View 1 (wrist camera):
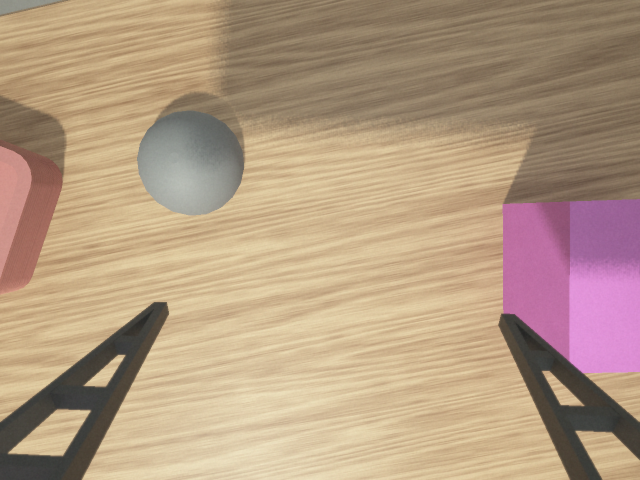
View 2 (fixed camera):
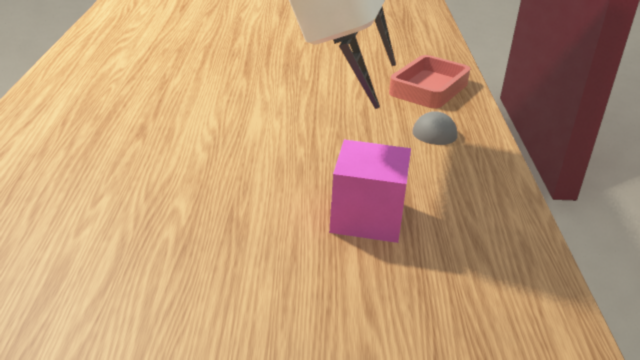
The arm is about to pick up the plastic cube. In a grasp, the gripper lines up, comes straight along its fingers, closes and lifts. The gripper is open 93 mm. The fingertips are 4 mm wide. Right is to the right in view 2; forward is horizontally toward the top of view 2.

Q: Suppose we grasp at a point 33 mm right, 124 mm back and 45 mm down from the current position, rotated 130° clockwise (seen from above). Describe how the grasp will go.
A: A finger hits the plastic cube on the way in.
